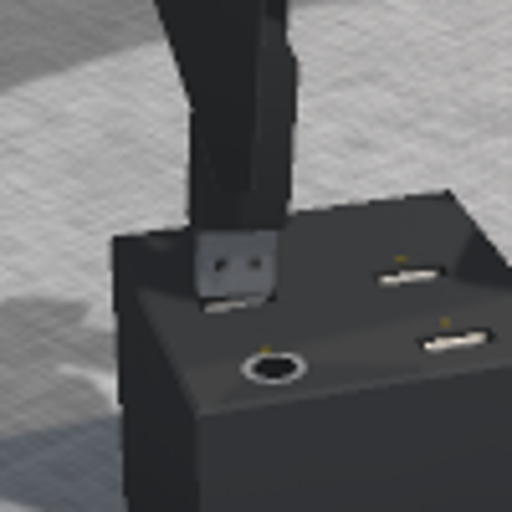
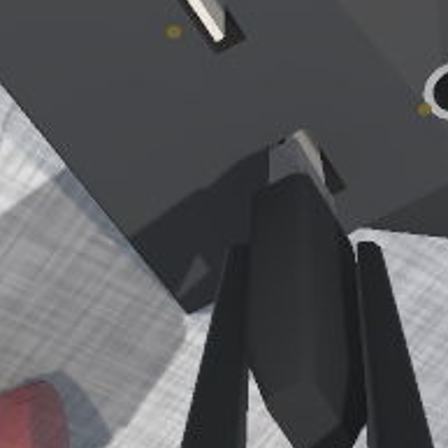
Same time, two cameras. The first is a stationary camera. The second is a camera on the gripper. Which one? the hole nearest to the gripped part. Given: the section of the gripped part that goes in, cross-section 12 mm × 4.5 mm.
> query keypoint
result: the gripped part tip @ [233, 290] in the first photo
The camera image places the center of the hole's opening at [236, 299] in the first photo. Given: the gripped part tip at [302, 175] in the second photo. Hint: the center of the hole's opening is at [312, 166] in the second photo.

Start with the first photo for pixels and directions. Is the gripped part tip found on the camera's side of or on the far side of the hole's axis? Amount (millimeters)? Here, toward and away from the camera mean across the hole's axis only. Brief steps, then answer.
The first photo: tip at [233, 290], hole at [236, 299]
The second photo: tip at [302, 175], hole at [312, 166]
Let g be the gap along the axis, d the offset away from the first photo's camera, and s the offset to the right in the first photo
s ≈ -0.5 mm
In the first photo it looks 1.5 mm out along the axis: 0.89 g + 0.46 d = 1.5
In the second photo it looks -1.6 mm across the axis (right is positive): -0.99 d - 0.14 s = -1.6
Solving: g = 0.8 mm, d = 1.7 mm
=> far side, 1.7 mm

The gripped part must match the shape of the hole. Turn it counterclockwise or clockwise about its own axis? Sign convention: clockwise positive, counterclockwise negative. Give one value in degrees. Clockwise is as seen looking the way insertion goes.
-1

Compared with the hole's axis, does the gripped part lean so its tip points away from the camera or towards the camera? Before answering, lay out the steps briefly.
If it were straight, the gripped part would be seen about 63° from end-on
It's seen about 66° from end-on
Its back end leans 66 - 63 = 3° away from the camera, so its tip points towards the camera
=> towards

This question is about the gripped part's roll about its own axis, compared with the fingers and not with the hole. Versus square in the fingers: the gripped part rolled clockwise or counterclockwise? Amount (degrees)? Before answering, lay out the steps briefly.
Across its tip, its midline runs from [196, 292] to [269, 288]
Square in the fingers, that would run from [197, 285] to [269, 296]
So it's rolled about 28° counterclockwise
=> counterclockwise, 28 degrees

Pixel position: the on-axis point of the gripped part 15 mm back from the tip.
[238, 204]

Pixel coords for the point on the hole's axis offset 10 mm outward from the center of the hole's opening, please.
[234, 243]

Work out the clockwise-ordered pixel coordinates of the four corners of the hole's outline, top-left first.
[194, 298], [270, 287], [278, 300], [202, 312]

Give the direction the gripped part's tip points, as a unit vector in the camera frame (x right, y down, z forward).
[-0.09, 0.93, 0.35]

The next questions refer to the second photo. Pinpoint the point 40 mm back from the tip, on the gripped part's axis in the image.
[308, 384]

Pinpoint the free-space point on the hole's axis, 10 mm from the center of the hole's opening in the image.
[319, 209]

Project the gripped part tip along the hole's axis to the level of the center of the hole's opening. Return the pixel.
[301, 171]

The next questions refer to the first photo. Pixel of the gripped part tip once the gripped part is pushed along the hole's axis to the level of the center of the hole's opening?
[233, 294]

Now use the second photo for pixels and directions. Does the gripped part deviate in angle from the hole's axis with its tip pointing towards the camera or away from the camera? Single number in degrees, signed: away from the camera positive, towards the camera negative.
4

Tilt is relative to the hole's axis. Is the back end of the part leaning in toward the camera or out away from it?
toward
